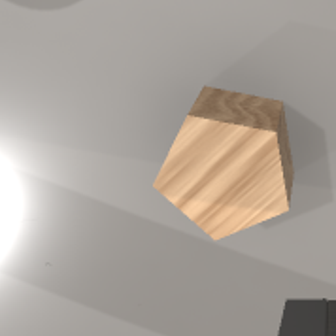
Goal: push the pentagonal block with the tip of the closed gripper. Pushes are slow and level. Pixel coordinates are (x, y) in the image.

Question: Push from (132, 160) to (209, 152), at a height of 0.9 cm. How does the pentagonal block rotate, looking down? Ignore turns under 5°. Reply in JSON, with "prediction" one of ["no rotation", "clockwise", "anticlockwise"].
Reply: {"prediction": "no rotation"}
